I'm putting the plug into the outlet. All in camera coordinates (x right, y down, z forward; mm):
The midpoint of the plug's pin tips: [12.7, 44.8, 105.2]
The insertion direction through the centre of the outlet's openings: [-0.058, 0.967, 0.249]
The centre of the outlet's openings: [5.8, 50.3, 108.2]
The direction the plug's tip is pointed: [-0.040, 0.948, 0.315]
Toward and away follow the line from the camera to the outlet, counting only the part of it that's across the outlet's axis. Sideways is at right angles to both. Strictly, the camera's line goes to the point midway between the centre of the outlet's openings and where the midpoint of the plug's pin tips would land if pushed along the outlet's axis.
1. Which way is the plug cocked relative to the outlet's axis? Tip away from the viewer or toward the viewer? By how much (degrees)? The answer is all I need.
4.1° away
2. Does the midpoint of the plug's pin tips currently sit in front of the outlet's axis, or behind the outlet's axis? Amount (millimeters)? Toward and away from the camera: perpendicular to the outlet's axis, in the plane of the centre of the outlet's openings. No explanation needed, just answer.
1 mm in front
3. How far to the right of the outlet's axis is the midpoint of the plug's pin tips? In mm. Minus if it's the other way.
7
